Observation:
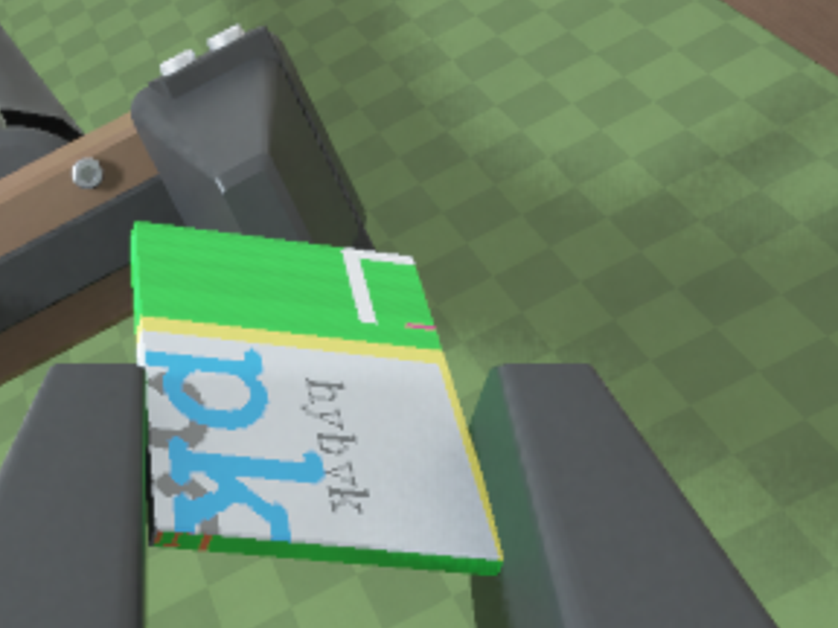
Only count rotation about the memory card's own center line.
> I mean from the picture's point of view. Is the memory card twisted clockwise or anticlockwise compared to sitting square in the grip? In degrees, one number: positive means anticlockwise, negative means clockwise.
-12
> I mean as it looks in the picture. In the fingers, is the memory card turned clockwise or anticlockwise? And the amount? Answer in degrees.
Clockwise, 12°
